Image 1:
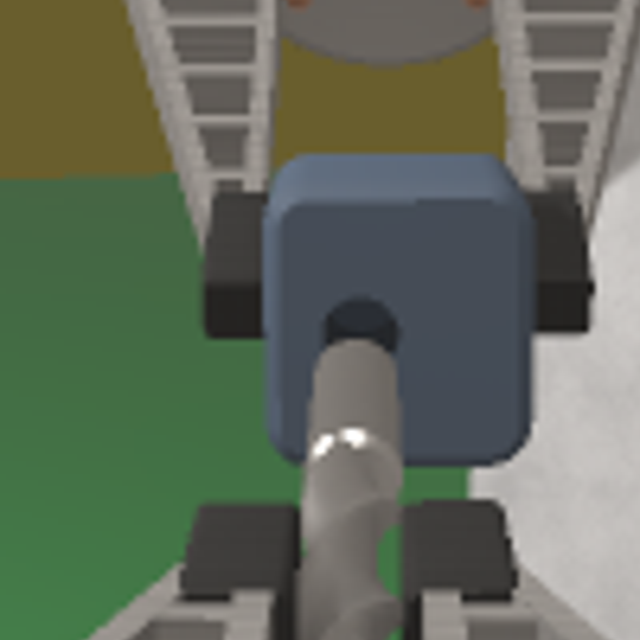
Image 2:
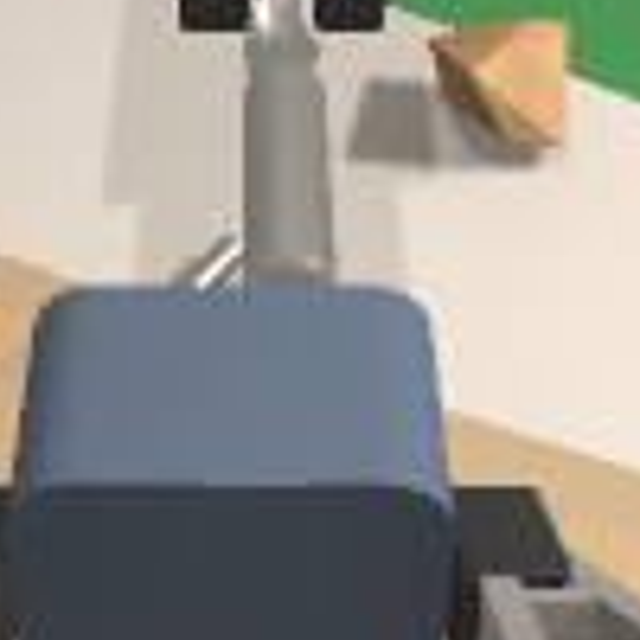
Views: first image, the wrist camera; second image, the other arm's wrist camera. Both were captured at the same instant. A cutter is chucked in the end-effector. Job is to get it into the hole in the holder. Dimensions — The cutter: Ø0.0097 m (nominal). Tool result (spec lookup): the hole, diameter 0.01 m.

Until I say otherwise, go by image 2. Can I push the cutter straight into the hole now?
Yes. It's lined up and straight, so slide it straight in.
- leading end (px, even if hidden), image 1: [355, 376]
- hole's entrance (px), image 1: [360, 335]
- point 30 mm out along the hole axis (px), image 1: [359, 399]
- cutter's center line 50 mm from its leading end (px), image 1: [352, 519]
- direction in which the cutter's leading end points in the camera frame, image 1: [-0.01, 0.00, 1.00]
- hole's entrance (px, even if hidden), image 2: [287, 437]
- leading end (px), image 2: [289, 294]
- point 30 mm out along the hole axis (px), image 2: [283, 244]
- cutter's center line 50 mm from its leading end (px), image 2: [283, 42]
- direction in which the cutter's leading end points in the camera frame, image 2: [0.00, 0.43, -0.90]
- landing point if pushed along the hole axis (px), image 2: [292, 435]
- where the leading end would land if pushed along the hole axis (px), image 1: [357, 333]
